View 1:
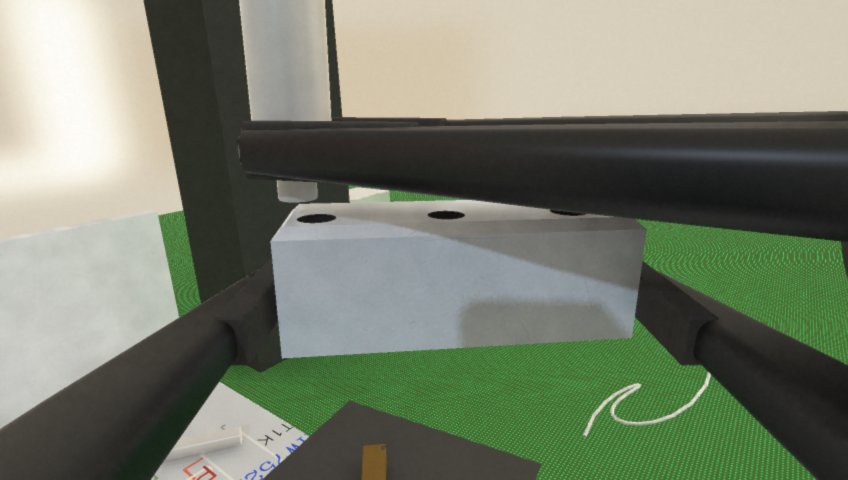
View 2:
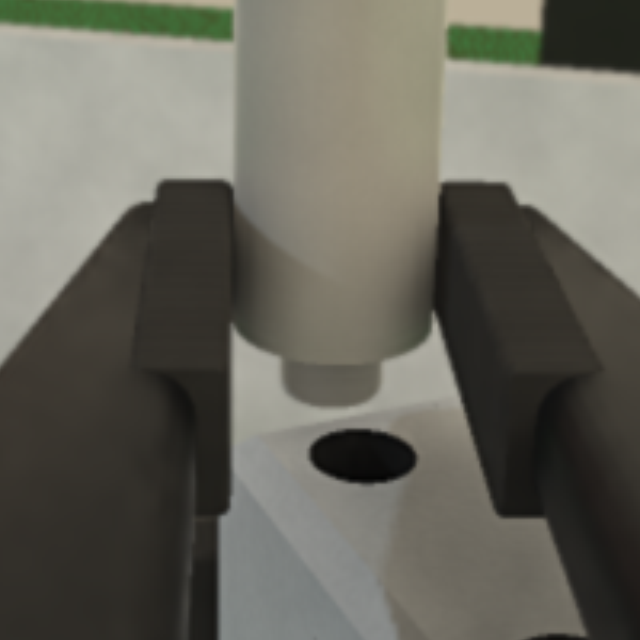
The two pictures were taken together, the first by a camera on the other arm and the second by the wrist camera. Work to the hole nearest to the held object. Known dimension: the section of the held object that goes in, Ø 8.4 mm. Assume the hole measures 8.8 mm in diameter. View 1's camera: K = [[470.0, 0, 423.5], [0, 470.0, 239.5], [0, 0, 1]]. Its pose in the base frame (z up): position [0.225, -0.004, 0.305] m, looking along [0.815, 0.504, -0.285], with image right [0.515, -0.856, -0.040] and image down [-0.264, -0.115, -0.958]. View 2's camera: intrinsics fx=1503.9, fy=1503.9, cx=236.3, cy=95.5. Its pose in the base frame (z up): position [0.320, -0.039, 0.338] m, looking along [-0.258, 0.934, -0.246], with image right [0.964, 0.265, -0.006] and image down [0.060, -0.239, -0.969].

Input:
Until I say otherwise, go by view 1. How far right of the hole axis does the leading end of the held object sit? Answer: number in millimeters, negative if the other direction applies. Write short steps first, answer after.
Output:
Tip at [298, 198], hole at [316, 218]
Gap along the axis ≈ 4.9 mm
Pushed straight in, it lands at [300, 220]
Its miss has a component of 16.8 px left
Scale that way ≈ 4.61 px/mm
Offset = 16.8 / 4.61 = 3.6 mm
Answer: -3.6
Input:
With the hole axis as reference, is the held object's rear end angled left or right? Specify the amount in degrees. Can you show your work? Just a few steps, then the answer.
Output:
Tip at [298, 198]
30 mm back along its center line: [286, 51]
If it were straight, that would be at [286, 51]
The difference has a component of 0.0 px left
At about 5.18 px/mm, that's 0.0 / 5.18 = 0.0 mm
Its rear end leans asin(0.0 / 30) = 0° that way
Answer: 0°
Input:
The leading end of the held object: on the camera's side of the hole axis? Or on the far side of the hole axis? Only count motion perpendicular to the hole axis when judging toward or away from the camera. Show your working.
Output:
View 1: tip at [298, 198], hole at [316, 218]
View 2: tip at [330, 384], hole at [362, 455]
Let g be the gap along the axis, d the offset away from view 1's camera, and s the offset to the right in view 1
s ≈ -3.6 mm
In view 1 it looks 4.5 mm out along the axis: 0.97 g + 0.23 d = 4.5
In view 2 it looks -2.8 mm across the axis (right is positive): 0.81 d + 0.58 s = -2.8
Solving: g = 4.8 mm, d = -0.9 mm
Answer: Camera's side
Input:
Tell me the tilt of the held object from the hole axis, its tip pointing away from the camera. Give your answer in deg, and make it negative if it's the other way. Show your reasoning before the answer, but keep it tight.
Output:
If it were straight, the held object would be seen about 79° from end-on
It's seen about 79° from end-on
Its rear end leans 79 - 79 = 0°
Answer: 0
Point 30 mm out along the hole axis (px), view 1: [307, 77]
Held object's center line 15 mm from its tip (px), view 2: [334, 212]
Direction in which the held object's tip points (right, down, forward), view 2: [-0.01, 0.96, 0.28]
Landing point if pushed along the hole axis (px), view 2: [328, 438]
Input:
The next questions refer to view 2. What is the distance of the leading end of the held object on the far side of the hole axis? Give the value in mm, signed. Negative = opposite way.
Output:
2.5
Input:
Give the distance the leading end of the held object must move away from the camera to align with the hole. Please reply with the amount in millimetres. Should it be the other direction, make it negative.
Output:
-2.5
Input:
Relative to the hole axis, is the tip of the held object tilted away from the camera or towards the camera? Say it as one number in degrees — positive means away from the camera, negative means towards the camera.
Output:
0
